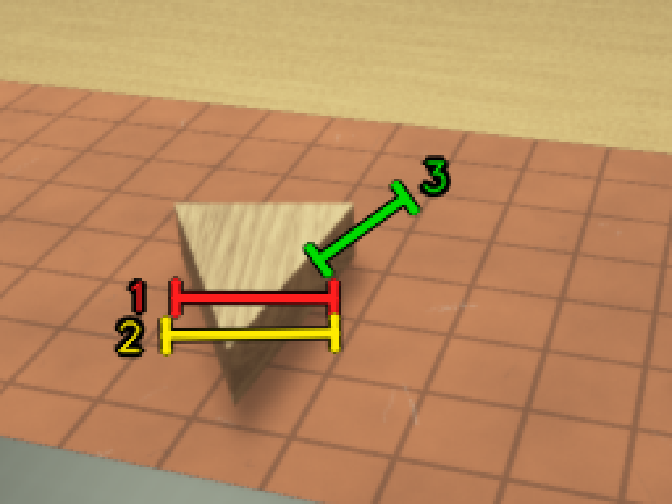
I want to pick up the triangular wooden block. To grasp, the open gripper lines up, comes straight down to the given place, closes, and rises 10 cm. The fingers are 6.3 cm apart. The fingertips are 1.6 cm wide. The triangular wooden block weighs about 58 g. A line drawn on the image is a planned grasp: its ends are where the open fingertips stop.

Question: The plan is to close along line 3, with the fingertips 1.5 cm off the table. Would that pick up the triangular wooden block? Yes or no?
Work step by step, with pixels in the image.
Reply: Open fingertips: (318, 260) and (405, 197)
Way in: a finger hits the triangular wooden block at (314, 250).
Answer: No
